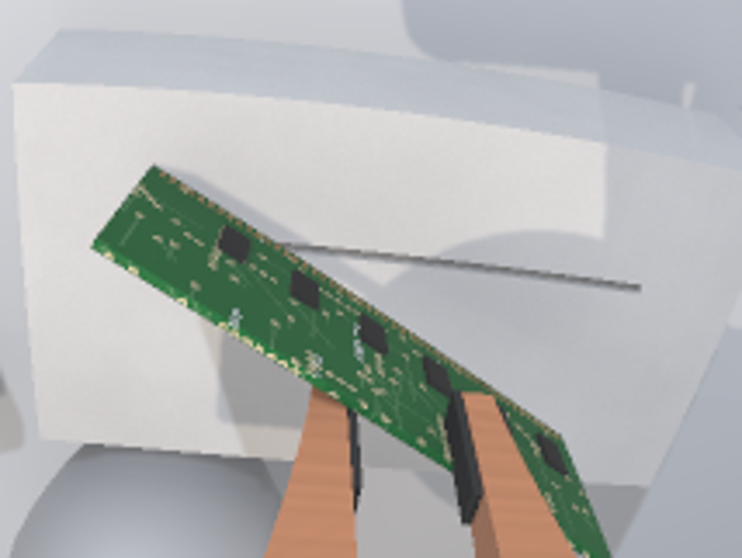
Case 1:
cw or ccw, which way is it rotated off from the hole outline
cw
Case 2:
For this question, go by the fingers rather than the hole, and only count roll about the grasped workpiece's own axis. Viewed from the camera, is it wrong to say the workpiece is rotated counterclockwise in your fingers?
Yes
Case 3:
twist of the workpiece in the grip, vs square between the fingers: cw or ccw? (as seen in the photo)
cw
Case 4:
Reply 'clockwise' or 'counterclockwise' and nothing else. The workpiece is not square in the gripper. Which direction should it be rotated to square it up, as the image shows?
counterclockwise
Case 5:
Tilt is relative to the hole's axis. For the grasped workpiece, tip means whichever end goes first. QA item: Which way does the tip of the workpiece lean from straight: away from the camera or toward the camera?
The tip leans 11° away from the camera.
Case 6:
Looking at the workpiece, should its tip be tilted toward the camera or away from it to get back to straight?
toward
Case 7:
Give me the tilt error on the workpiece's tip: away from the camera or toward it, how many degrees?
Away from the camera, 11°
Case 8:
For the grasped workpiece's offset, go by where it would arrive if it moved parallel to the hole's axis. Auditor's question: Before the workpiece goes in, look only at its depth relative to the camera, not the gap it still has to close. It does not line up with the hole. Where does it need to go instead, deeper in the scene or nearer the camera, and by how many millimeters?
Nearer the camera, 5.7 mm
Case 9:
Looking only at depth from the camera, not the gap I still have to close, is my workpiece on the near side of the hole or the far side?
It's on the far side.
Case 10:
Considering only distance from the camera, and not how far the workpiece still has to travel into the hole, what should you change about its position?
Move it closer to the camera
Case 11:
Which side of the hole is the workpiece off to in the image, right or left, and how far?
Left, 8.1 mm
